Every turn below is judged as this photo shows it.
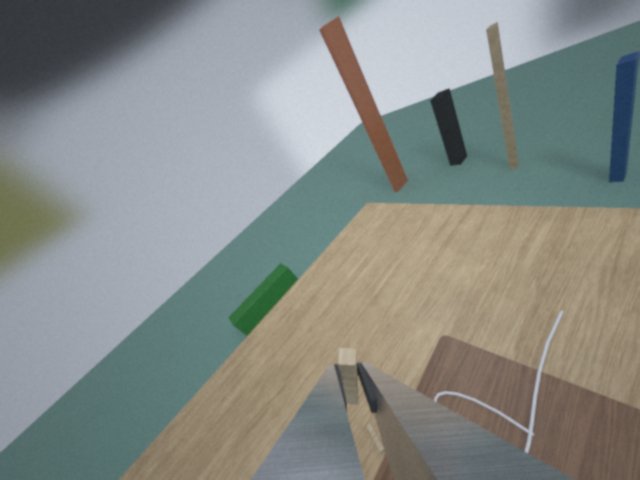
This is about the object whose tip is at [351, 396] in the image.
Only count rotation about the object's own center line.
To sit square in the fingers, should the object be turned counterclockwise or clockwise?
Counterclockwise
